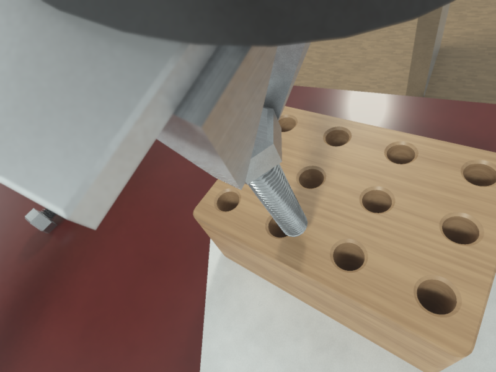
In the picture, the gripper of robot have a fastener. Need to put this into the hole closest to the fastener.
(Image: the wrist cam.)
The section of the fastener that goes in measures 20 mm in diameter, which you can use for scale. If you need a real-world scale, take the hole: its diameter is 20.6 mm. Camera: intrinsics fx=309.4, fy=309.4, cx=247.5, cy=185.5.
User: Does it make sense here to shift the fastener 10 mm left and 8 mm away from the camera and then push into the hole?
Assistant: Not yet. Swing the fastener's back end 6° right and 7° away from the camera, pivoting on its tip. Then make that move, and slide it straight in.
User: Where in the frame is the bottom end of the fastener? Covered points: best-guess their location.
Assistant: (294, 224)
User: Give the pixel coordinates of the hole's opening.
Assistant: (280, 224)
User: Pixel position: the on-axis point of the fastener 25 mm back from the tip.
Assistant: (286, 211)
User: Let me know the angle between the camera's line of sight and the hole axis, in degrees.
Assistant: 31
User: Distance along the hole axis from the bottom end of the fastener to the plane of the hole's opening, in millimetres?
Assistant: 8 mm
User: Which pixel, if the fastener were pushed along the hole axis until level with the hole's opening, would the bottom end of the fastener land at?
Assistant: (296, 229)
